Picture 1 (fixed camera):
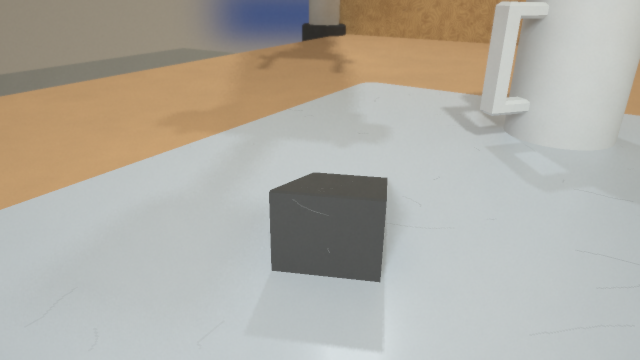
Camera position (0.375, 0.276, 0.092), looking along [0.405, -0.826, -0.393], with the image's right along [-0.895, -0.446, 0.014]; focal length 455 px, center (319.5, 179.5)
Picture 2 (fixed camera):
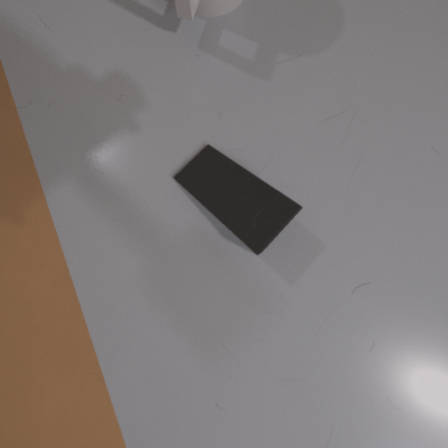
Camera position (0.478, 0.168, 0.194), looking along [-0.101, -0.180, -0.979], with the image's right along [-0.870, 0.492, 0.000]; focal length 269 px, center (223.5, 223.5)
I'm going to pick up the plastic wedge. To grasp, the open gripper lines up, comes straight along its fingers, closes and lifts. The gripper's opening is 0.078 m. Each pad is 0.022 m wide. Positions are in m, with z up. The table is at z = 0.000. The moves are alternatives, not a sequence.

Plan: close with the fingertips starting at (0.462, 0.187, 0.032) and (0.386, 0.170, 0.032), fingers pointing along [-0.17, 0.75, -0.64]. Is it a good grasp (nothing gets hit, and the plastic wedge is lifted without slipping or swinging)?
No.

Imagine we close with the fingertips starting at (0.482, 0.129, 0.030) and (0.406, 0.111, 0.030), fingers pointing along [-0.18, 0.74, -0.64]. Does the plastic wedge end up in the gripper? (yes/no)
no

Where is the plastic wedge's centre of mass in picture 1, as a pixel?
(337, 209)

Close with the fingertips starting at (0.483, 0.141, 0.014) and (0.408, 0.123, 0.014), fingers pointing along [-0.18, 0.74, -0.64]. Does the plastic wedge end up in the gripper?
Yes.

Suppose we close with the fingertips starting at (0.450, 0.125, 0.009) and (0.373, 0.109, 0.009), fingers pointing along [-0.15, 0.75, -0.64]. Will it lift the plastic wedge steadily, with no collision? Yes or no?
No

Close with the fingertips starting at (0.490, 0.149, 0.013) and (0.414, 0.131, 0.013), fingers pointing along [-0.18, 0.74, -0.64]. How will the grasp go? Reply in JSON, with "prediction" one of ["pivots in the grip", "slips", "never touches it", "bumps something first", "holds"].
{"prediction": "holds"}

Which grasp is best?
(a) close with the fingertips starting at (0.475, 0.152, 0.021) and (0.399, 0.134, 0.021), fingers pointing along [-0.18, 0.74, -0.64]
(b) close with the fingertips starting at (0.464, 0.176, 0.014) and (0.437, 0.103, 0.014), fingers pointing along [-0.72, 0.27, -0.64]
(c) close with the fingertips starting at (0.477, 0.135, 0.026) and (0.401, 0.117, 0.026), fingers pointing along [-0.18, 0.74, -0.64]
(a)

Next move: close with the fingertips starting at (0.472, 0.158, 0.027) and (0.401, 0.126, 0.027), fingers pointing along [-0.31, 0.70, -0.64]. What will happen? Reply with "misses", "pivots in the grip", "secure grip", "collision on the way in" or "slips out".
secure grip

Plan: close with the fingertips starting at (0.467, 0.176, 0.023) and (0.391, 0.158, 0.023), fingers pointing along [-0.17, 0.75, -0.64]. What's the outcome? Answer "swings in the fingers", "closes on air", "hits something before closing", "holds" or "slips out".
holds

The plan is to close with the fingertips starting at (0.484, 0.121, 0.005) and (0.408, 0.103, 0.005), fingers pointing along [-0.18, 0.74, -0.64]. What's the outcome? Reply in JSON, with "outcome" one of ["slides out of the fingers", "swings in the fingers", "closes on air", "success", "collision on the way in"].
{"outcome": "collision on the way in"}
